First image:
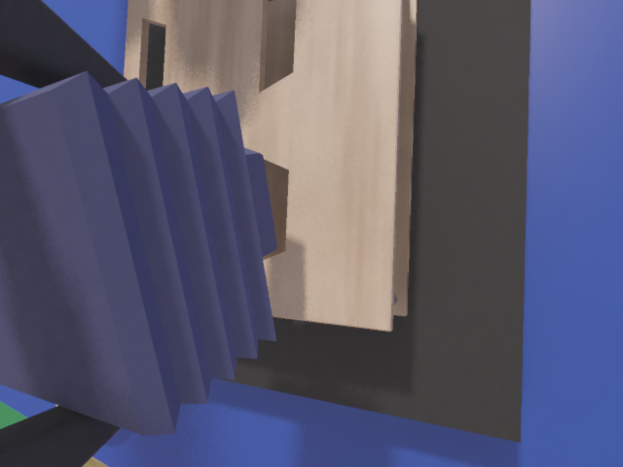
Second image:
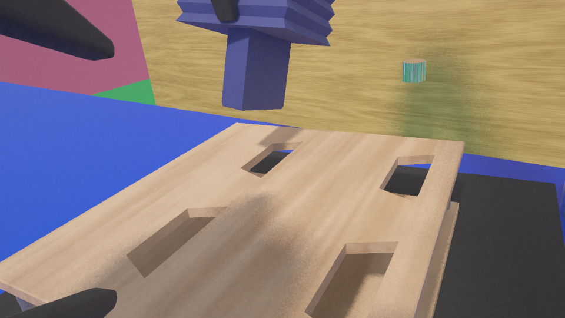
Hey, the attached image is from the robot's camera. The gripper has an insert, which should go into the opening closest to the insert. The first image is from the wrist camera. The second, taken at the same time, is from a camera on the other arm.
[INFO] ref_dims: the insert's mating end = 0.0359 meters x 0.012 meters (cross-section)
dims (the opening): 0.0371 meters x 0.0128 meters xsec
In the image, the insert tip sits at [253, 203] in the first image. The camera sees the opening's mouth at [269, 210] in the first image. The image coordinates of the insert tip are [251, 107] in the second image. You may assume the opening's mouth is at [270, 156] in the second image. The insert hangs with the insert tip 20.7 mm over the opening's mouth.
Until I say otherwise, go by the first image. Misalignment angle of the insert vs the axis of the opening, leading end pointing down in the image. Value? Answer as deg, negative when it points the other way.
-18
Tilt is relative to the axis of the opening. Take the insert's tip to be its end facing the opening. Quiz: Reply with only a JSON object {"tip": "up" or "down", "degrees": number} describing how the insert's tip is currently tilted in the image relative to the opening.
{"tip": "up", "degrees": 18}
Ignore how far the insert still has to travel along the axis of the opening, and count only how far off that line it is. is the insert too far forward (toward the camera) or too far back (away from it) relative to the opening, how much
too far forward, 6 mm
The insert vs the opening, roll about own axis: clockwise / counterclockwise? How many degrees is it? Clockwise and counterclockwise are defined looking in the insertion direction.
3° counterclockwise
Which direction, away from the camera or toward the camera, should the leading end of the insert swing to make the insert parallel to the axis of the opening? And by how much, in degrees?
2° away
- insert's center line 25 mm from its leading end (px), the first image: [185, 223]
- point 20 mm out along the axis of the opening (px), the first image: [235, 203]
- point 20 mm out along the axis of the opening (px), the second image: [264, 110]
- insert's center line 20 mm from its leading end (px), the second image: [256, 56]
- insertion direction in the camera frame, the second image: [0.10, 0.91, 0.40]
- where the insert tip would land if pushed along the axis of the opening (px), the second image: [257, 154]
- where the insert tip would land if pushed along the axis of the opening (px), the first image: [287, 210]
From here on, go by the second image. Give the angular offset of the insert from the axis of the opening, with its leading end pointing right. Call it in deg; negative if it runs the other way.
-14
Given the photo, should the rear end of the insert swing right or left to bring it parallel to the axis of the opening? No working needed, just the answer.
left
